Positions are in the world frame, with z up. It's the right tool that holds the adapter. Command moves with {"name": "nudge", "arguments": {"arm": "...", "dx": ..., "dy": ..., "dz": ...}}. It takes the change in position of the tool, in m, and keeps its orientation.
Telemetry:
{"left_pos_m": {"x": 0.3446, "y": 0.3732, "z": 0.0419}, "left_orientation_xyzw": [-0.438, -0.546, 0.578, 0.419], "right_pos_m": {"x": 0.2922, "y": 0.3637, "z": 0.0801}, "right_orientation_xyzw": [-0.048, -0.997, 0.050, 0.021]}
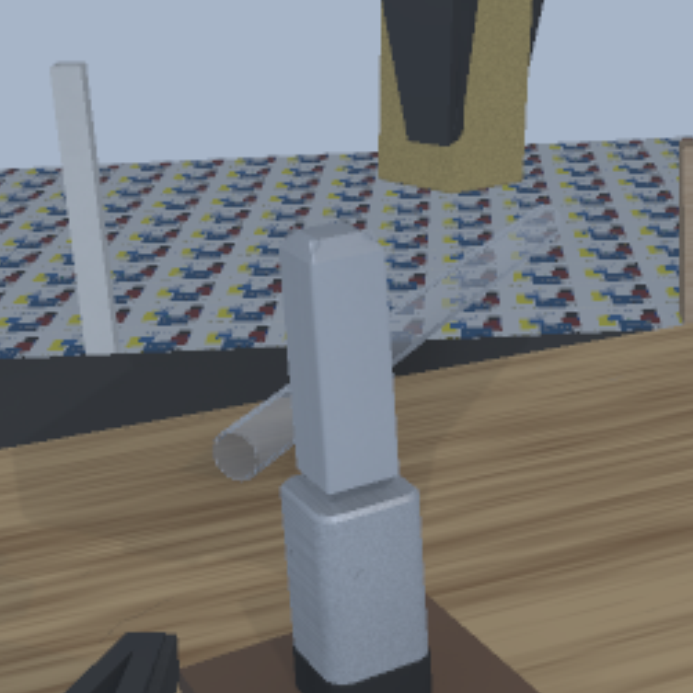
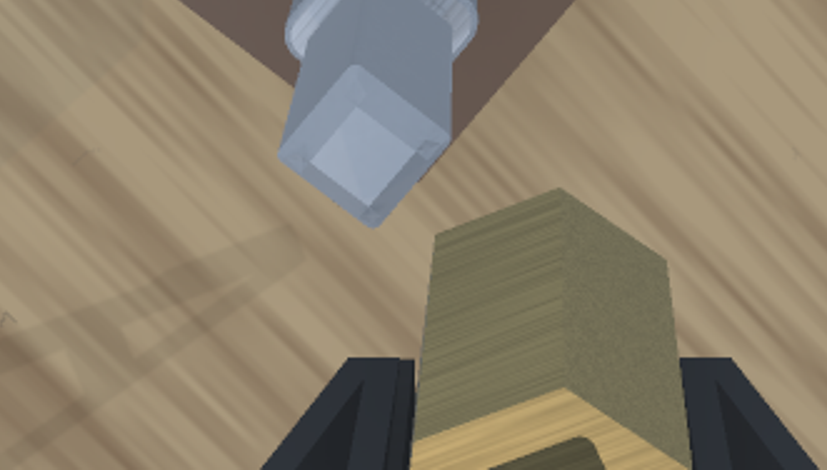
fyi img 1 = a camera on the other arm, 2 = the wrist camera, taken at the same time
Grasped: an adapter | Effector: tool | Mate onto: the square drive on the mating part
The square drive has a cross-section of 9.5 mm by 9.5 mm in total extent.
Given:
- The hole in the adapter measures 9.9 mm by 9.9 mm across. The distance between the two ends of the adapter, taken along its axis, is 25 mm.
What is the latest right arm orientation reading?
[-0.048, -0.997, 0.050, 0.021]
